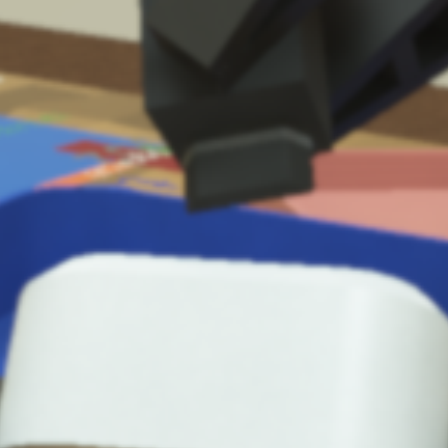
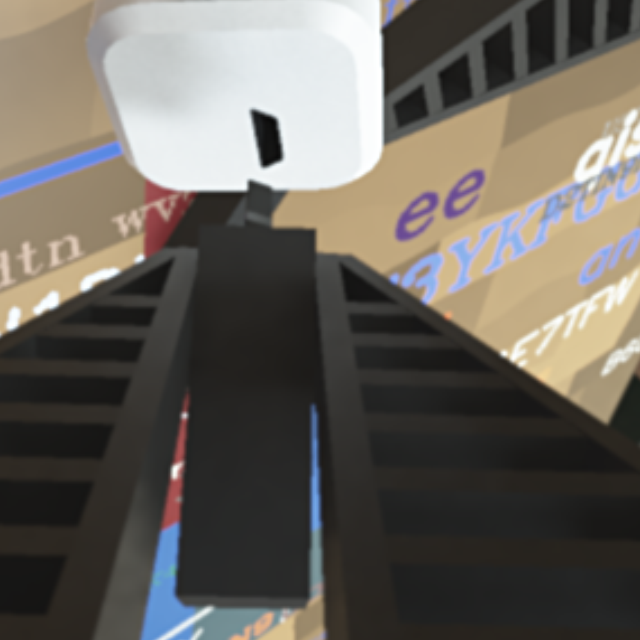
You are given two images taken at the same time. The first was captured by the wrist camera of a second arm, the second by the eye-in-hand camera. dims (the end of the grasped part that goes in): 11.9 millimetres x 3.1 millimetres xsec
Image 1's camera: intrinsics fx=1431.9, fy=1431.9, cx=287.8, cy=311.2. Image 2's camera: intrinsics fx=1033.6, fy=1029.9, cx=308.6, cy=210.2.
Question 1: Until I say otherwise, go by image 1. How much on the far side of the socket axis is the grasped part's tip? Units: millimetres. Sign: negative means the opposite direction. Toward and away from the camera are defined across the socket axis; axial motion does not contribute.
-0.6

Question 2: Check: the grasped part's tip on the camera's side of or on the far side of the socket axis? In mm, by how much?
Camera's side, 0.6 mm

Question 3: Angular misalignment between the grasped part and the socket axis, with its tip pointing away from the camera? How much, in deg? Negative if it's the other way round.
-2

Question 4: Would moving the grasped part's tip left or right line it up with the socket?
Left

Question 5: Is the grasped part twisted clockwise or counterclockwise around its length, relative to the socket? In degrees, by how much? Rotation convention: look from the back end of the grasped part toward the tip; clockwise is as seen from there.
Clockwise, 7°

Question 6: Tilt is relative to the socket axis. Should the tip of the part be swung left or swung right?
It should be swung left.

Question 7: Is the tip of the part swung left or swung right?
It's swung right.
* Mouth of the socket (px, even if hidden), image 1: (198, 318)
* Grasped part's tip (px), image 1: (246, 196)
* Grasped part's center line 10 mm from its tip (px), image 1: (239, 98)
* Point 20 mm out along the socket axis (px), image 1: (228, 113)
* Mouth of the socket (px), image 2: (268, 139)
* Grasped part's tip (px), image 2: (260, 200)
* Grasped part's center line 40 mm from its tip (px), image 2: (245, 548)
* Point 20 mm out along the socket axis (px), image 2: (257, 271)
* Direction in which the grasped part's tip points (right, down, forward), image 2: [0.02, -0.90, 0.43]
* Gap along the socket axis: 11.7 mm
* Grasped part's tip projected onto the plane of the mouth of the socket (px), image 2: (266, 126)
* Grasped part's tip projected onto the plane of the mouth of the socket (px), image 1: (229, 320)

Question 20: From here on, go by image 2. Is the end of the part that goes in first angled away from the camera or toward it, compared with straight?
toward

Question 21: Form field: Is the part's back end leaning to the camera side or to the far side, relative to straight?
The back end leans 10° to the far side.

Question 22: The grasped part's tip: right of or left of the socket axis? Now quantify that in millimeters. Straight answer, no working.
Left, 0.4 mm
